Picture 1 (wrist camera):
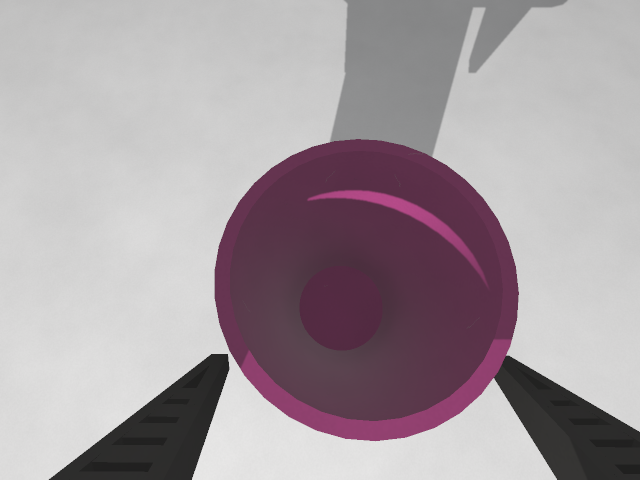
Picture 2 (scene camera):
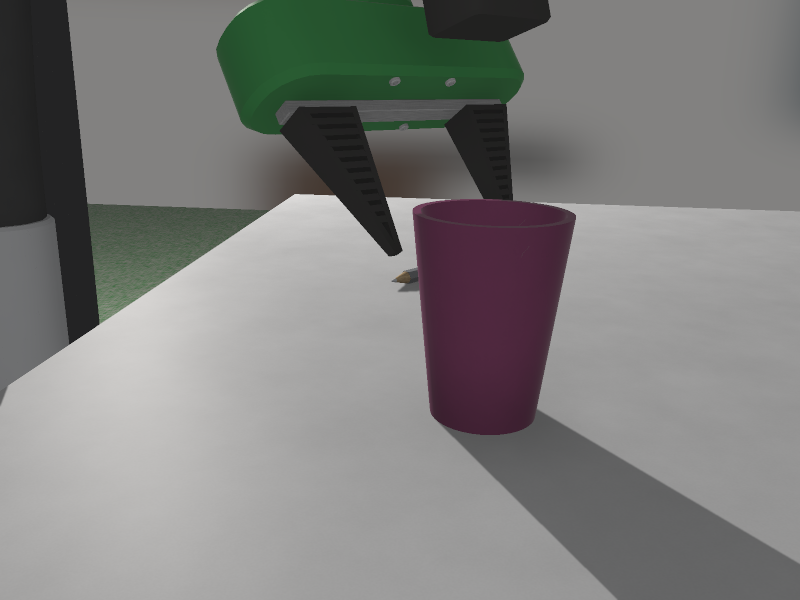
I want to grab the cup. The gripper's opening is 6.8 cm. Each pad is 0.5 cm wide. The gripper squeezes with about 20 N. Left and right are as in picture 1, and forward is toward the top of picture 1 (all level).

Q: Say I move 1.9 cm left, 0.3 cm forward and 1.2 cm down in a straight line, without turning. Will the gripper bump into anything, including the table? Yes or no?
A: Yes
